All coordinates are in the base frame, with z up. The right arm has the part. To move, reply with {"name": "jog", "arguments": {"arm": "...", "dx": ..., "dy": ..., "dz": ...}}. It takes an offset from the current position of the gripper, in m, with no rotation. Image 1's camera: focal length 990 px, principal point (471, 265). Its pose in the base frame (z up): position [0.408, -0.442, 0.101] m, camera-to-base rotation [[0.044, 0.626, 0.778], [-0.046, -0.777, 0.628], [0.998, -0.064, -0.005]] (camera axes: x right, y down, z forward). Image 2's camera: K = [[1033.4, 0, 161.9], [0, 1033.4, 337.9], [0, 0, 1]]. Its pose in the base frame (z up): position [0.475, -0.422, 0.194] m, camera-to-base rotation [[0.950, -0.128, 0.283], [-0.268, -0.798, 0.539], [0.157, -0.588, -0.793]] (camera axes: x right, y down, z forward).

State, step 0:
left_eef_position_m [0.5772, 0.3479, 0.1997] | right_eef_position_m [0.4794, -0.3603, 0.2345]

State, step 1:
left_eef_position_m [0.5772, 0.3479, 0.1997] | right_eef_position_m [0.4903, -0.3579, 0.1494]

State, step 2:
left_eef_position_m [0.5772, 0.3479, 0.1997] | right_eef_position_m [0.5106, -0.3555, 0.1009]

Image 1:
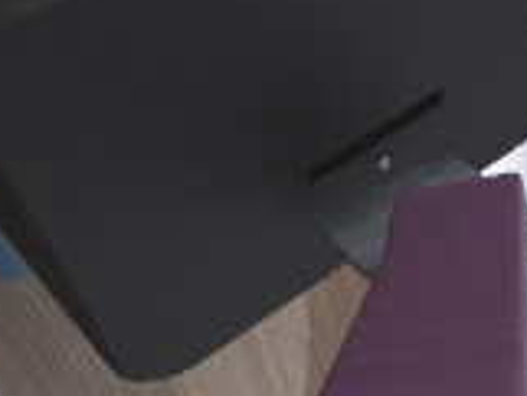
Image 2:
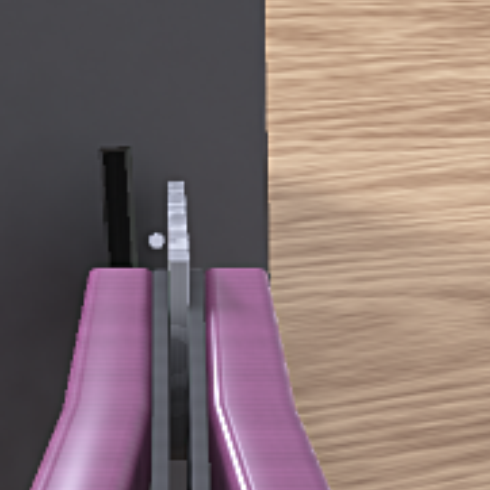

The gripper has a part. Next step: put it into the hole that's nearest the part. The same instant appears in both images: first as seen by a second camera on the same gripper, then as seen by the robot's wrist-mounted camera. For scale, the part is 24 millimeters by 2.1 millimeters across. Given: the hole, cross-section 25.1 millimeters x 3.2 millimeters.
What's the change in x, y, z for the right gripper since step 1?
[0.0203, 0.0024, -0.0485]

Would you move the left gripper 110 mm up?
{"name": "jog", "arguments": {"arm": "left", "dx": 0.0000, "dy": 0.0000, "dz": 0.1100}}

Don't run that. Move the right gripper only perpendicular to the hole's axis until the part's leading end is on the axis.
{"name": "jog", "arguments": {"arm": "right", "dx": -0.0065, "dy": 0.0020, "dz": 0.0024}}
